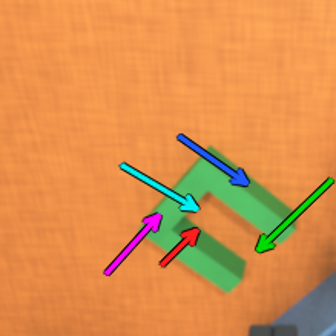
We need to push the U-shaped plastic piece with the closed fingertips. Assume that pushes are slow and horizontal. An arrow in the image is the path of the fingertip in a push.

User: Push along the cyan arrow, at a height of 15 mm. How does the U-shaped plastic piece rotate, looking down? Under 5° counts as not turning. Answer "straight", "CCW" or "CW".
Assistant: straight
